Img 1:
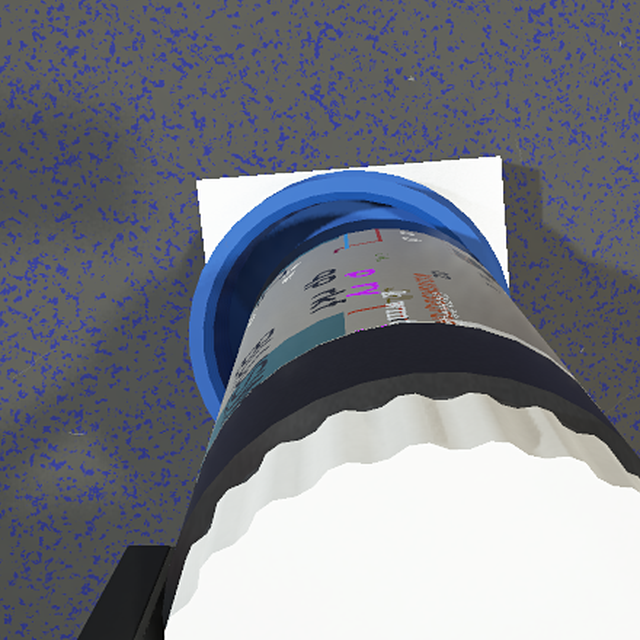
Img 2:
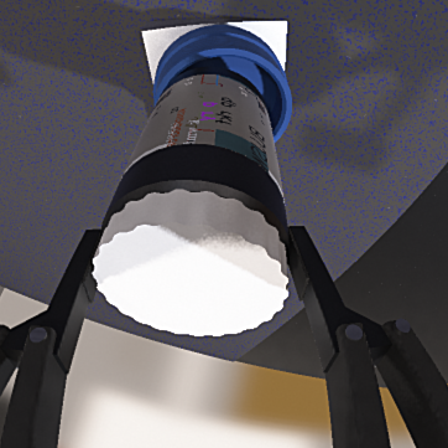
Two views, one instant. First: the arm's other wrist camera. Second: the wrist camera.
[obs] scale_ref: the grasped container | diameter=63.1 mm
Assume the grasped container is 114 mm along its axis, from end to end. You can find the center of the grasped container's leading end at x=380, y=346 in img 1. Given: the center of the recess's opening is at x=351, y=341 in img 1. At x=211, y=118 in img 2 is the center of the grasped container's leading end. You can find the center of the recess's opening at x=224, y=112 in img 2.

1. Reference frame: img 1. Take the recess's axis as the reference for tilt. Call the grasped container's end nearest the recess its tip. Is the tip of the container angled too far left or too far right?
Too far left

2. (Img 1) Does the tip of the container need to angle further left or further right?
Further right

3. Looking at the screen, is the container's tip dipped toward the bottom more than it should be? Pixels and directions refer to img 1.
No

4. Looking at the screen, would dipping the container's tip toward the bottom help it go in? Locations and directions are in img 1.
Yes
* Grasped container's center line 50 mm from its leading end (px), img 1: x=397, y=436
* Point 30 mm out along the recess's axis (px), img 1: x=339, y=368
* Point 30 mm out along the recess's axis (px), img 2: x=229, y=144
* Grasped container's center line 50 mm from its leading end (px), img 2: x=205, y=168
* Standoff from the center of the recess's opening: 6.3 mm
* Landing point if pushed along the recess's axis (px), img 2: x=211, y=112
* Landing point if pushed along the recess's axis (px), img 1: x=381, y=341
